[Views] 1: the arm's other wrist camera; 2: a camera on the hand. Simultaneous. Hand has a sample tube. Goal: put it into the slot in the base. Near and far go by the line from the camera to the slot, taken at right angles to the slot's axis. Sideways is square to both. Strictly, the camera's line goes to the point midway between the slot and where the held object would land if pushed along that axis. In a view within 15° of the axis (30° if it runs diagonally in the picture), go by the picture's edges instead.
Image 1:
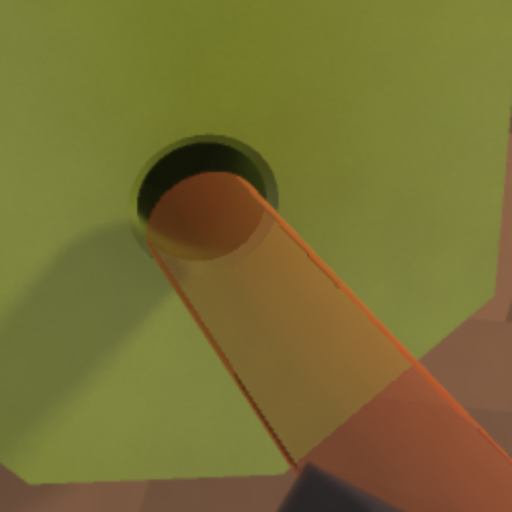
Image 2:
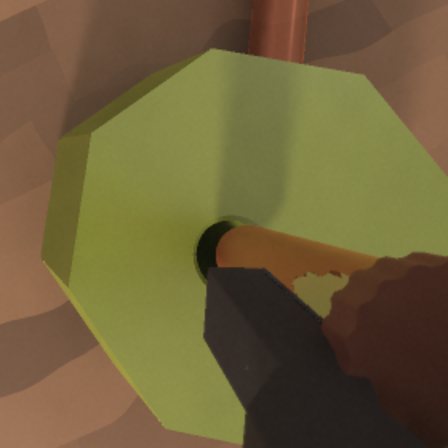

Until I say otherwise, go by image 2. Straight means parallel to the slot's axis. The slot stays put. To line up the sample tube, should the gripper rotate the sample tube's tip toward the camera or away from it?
Rotate the tip 17° toward the camera.
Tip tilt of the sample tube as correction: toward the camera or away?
As correction, the tip should be tilted 17° toward the camera.
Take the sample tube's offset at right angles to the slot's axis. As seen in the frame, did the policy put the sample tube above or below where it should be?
Above
